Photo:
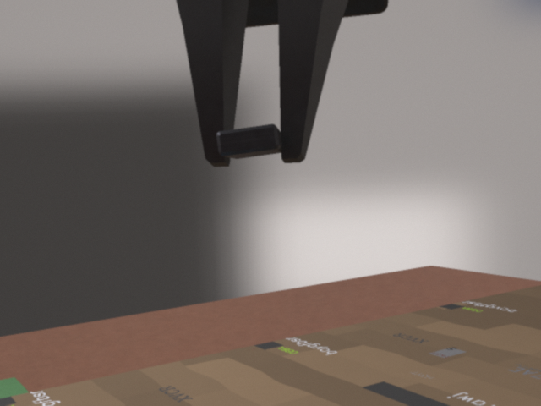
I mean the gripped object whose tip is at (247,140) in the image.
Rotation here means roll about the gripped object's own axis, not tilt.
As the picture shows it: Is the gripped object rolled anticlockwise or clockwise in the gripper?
anticlockwise
